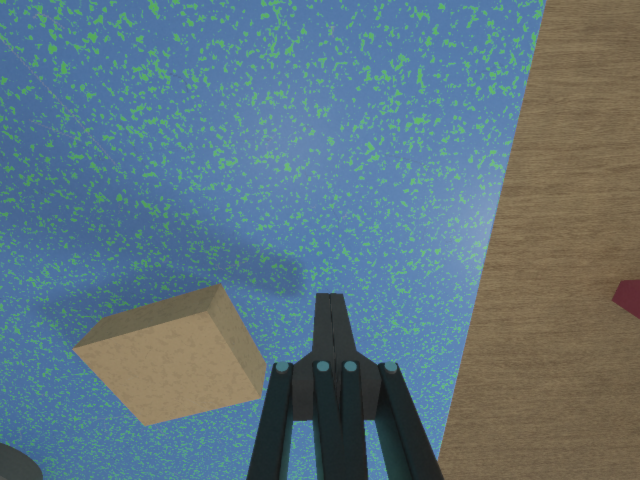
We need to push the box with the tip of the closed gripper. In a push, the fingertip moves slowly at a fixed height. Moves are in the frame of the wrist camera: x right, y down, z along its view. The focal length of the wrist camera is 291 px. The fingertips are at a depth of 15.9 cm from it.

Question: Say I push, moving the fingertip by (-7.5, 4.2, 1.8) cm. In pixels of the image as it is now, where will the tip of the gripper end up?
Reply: (205, 371)

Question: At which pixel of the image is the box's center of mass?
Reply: (181, 357)

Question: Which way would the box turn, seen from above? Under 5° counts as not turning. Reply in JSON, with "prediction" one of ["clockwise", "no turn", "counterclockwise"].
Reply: {"prediction": "clockwise"}

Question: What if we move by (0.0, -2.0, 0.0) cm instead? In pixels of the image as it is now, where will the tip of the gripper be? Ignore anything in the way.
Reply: (328, 274)
